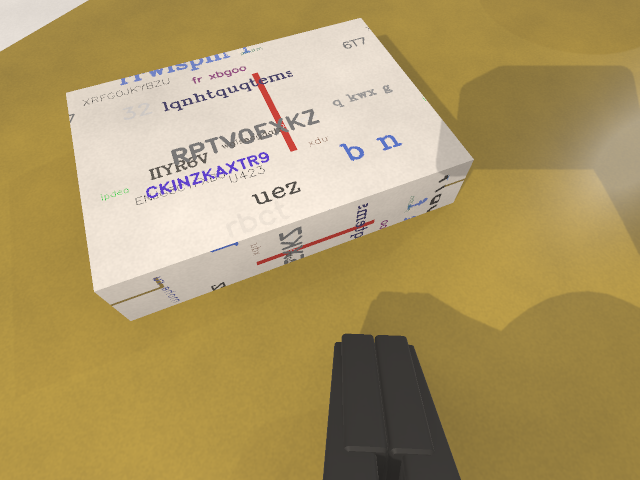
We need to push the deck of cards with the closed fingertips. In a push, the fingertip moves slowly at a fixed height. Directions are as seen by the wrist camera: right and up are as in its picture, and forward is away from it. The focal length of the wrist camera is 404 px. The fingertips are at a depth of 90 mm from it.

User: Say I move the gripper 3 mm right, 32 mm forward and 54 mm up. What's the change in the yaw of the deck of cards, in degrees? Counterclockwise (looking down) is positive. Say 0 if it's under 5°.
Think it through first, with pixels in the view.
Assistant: The push goes from [371, 367] to [366, 154].
In the view, it goes mostly up.
The center of mass is at [261, 148].
The push's line passes right of the center of mass.
Pushing up, right of the center of mass, turns it counterclockwise.
Answer: 25
